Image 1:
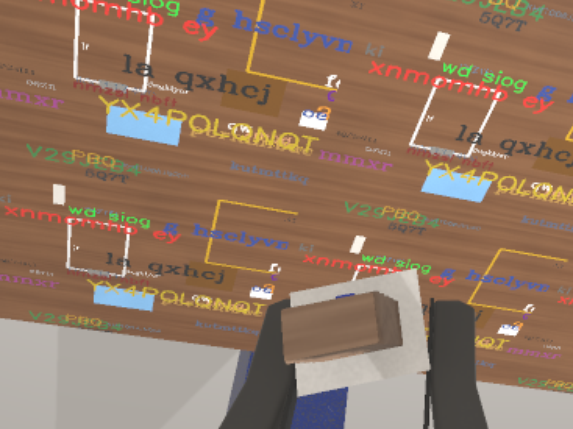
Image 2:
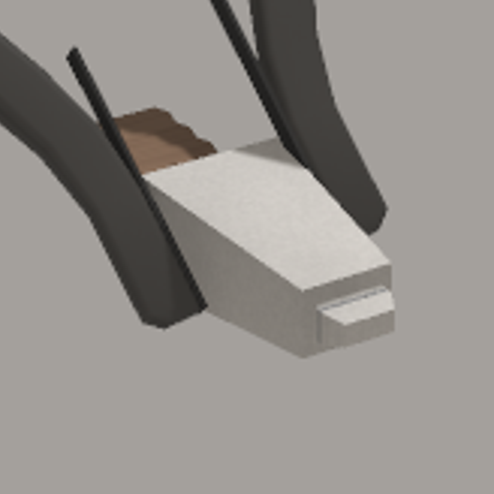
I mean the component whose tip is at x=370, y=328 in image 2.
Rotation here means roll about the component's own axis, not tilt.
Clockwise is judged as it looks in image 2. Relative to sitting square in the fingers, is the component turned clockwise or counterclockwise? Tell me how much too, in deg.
11° clockwise
